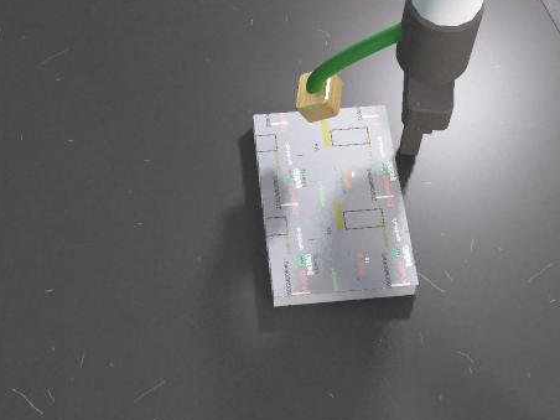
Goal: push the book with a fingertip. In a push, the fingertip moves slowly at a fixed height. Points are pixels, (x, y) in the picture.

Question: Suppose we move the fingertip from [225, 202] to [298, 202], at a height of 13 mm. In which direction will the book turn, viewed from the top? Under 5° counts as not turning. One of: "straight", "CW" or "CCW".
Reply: straight
